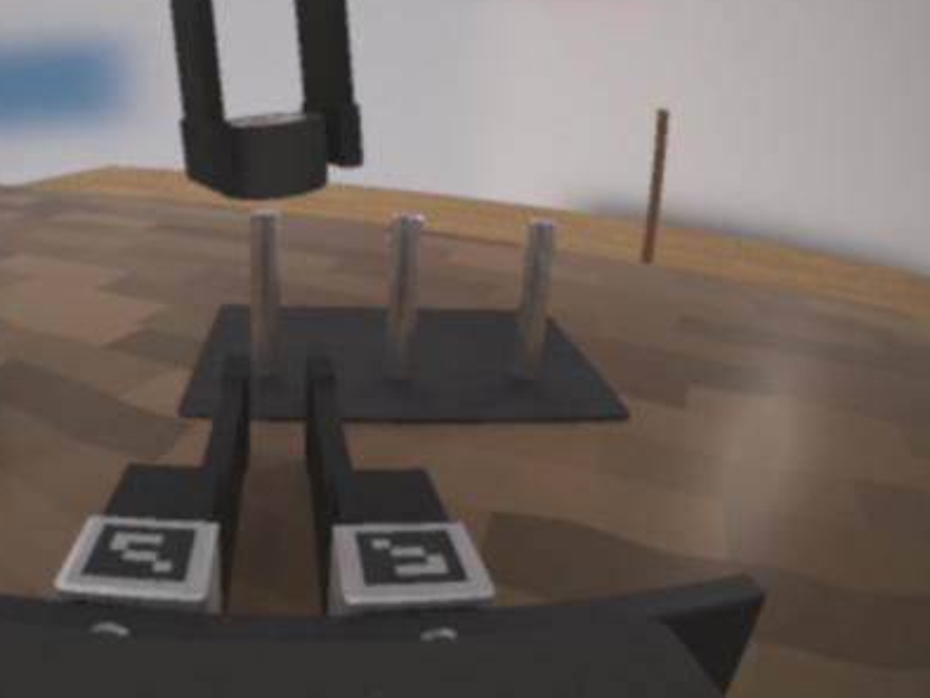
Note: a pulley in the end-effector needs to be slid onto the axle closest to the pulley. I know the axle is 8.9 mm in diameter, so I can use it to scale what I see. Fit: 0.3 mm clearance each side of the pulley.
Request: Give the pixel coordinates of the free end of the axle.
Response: [264, 212]
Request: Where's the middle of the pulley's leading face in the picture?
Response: [273, 187]
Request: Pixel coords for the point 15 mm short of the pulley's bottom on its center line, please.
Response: [268, 133]
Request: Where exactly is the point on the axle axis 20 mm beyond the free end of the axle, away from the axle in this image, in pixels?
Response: [264, 144]
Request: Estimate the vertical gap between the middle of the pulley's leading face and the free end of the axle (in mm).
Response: 9.4 mm
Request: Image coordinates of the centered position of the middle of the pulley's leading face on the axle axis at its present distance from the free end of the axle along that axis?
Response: [264, 180]
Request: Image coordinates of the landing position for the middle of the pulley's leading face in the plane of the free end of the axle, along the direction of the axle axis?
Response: [273, 221]
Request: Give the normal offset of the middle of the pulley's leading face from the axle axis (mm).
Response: 12.8 mm
